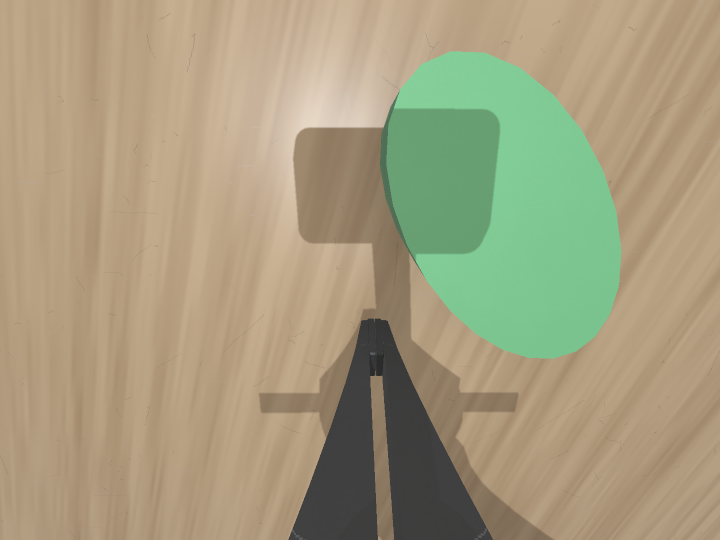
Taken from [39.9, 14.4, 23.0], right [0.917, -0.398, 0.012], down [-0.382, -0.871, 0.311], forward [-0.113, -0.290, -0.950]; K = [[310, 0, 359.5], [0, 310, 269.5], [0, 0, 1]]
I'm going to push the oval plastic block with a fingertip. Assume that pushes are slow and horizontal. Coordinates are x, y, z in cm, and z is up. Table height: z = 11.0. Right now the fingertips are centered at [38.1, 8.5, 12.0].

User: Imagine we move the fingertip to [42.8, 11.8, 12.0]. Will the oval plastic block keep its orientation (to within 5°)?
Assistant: No

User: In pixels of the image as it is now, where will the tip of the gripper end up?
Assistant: [461, 205]

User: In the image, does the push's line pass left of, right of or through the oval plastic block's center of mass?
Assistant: Left of it
